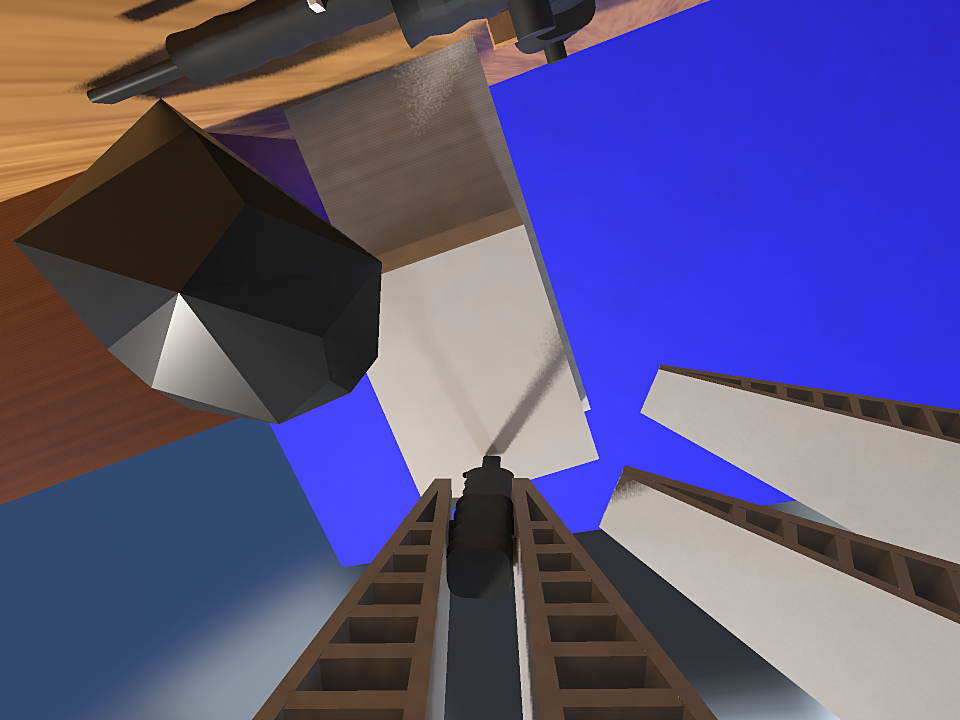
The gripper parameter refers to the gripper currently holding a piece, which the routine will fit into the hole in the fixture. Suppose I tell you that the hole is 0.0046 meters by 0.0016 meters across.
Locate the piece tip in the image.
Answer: (492, 457)
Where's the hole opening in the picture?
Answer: (472, 473)
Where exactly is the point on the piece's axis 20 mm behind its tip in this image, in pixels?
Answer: (487, 500)
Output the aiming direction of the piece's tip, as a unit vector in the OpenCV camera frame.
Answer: [0.07, -0.26, 0.96]
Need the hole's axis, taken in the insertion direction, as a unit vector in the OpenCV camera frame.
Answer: [0.00, -0.34, 0.94]
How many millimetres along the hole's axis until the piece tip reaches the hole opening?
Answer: 0 mm
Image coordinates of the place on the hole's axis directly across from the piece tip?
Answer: (472, 473)
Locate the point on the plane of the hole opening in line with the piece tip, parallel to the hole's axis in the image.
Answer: (492, 457)
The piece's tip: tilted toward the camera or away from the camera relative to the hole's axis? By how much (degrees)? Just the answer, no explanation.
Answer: 5° away
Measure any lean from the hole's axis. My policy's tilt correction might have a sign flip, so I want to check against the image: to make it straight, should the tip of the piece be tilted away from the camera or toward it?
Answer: The tip should be tilted toward the camera.
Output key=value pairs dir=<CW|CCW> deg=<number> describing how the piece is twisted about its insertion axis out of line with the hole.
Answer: dir=CW deg=19
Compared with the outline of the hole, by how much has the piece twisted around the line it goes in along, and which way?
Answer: Clockwise, 19°.
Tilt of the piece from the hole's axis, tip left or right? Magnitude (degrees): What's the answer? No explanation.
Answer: 4° right
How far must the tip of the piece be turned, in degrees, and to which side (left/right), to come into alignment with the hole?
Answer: 4 degrees, left
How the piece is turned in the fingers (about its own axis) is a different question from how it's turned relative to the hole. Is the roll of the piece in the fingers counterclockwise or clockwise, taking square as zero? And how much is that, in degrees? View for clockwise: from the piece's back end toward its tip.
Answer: 0°
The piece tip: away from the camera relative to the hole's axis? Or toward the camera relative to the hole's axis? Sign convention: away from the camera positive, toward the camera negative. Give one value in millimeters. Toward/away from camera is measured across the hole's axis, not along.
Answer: -4
